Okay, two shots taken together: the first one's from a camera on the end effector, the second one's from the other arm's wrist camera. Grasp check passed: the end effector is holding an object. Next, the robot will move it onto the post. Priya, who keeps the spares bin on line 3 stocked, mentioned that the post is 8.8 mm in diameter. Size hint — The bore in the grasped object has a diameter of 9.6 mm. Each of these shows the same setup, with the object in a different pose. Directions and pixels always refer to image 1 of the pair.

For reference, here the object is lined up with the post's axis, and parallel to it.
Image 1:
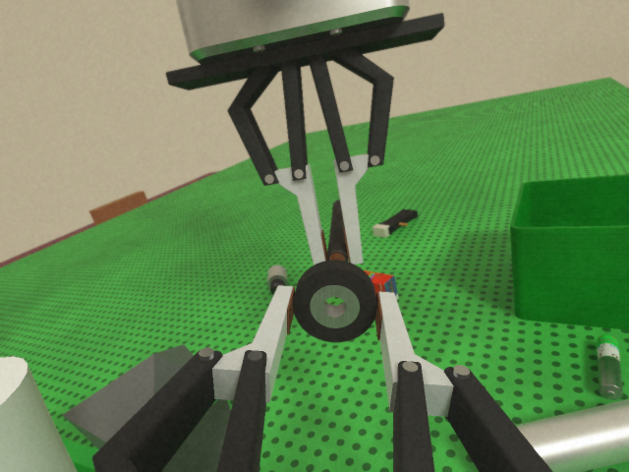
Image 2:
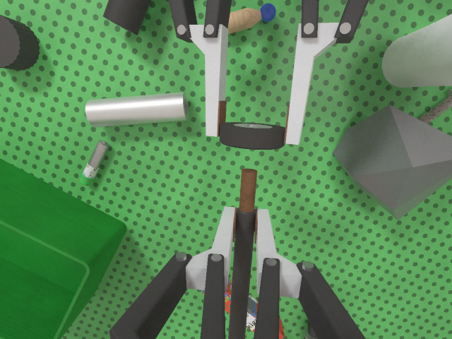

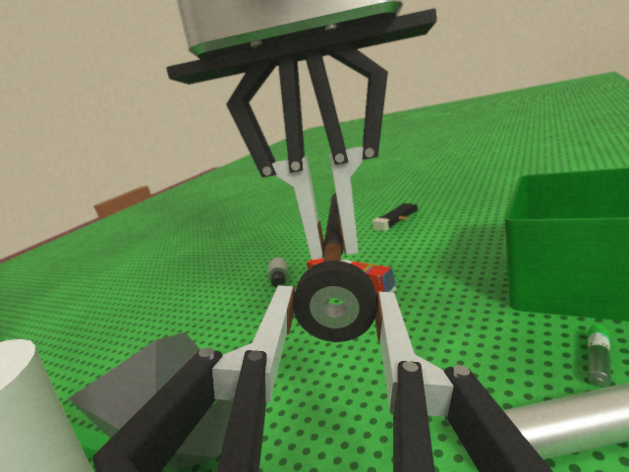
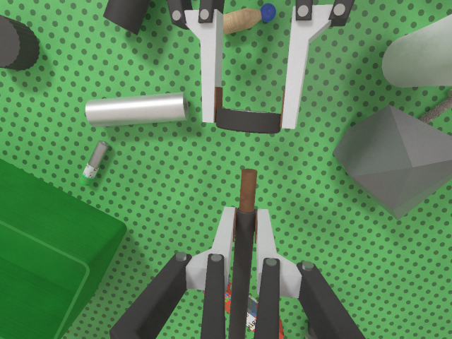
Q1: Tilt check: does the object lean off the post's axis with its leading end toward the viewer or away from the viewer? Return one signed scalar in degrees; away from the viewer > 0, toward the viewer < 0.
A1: -2
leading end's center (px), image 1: x=335, y=295
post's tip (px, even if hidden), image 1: x=331, y=268

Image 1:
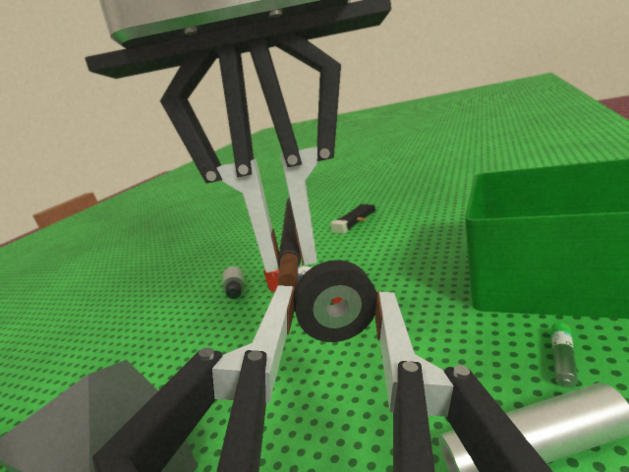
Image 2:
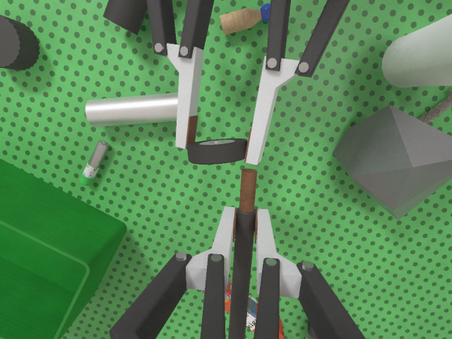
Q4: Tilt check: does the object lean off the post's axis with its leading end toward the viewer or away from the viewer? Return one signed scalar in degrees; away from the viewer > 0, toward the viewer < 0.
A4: -1
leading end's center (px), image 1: x=332, y=295
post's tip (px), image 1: x=287, y=283
